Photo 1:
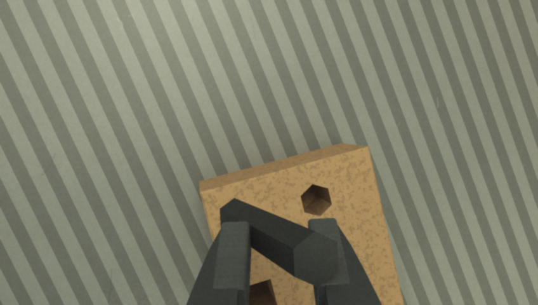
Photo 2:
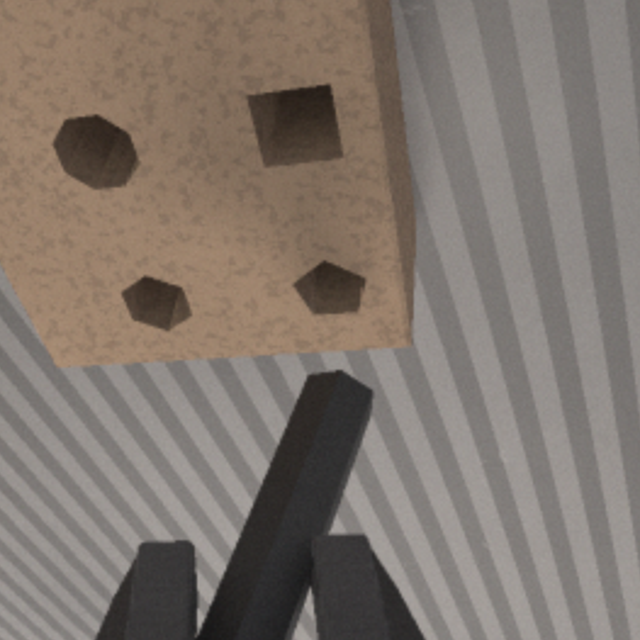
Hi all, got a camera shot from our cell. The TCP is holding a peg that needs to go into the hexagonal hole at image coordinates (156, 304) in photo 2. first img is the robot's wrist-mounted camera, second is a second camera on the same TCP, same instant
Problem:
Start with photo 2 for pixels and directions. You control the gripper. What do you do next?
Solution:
Swing the peg's tail end 11° right and 3° to the near side, pivoting on its tip. Roll it 12° counterclockwise, as seen from its tail end. Move the peg 42.4 mm left and 7.4 mm to the far side. Then slide it straight in.
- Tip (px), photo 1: (235, 215)
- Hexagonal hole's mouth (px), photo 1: (316, 200)
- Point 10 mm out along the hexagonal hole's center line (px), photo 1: (321, 203)
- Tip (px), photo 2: (339, 395)
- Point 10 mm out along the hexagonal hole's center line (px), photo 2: (147, 335)
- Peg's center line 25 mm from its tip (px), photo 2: (302, 492)
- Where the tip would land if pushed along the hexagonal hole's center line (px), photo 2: (347, 319)
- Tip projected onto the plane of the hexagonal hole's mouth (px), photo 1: (231, 206)
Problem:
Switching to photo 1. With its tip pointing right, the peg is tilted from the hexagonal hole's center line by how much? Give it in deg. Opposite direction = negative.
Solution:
-12
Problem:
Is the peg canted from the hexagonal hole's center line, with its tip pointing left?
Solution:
Yes
